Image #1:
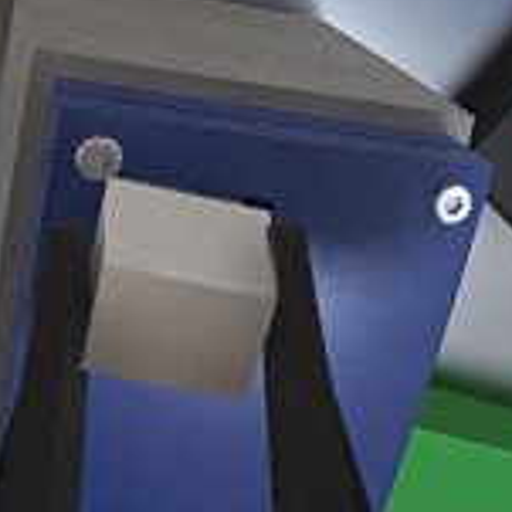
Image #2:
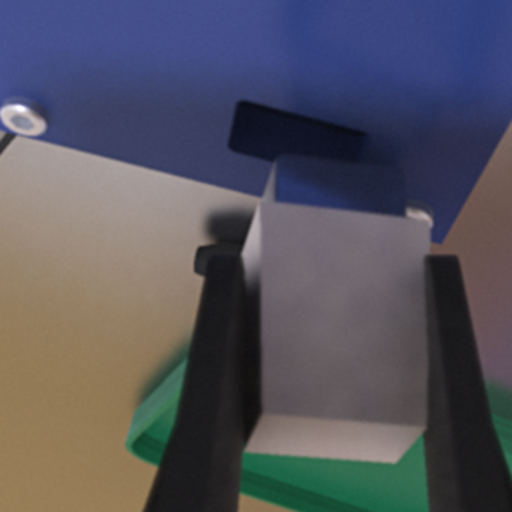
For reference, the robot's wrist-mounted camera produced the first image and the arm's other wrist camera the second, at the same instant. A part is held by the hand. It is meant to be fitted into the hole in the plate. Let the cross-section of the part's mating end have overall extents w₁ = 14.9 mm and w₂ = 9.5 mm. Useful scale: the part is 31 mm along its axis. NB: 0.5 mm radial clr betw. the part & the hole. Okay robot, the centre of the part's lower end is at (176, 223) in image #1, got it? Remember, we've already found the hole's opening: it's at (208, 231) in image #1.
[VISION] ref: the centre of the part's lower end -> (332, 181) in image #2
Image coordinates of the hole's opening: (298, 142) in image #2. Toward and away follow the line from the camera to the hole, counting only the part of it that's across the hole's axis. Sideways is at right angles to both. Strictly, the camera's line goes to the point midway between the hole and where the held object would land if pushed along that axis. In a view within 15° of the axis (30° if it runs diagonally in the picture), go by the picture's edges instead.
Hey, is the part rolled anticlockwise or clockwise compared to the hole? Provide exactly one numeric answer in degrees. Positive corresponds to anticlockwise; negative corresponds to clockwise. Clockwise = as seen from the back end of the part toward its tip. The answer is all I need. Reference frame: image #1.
-1.7
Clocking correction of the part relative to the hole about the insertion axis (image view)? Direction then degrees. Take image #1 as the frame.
CCW 1.7 deg
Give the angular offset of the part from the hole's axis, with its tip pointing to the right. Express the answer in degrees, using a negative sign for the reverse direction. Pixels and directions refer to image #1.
7.9
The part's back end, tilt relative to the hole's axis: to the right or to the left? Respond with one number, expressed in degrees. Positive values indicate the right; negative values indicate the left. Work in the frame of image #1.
-7.9
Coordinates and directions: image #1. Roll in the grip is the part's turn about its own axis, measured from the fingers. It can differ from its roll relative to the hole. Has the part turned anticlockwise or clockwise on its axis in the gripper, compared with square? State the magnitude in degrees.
clockwise, 12.9°
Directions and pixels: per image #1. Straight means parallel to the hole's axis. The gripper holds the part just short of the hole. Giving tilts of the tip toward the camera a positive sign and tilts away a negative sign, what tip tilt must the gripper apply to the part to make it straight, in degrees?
+6.5°
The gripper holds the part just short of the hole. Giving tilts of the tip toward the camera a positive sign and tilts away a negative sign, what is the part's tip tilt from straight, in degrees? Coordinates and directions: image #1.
-6.5°
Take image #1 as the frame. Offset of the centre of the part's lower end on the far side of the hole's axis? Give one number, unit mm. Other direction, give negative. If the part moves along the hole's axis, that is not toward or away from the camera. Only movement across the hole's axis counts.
-4.2
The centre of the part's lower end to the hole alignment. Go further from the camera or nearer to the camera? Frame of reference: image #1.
further
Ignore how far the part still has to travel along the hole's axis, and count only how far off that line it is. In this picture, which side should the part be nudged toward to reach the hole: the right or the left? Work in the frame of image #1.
It should be nudged toward the right.
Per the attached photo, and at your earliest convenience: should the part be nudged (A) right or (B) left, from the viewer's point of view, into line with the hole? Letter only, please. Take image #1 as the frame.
A
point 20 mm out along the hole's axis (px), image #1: (245, 302)
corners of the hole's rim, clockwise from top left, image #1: (155, 185), (276, 200), (258, 275), (139, 262)
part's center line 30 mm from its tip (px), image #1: (177, 331)
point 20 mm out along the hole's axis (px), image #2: (262, 293)
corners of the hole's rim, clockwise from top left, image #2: (237, 97), (375, 134), (355, 184), (226, 150)
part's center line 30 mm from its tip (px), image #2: (332, 431)
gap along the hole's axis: 2.9 mm
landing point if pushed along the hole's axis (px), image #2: (337, 161)
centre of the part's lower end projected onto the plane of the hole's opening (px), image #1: (172, 214)
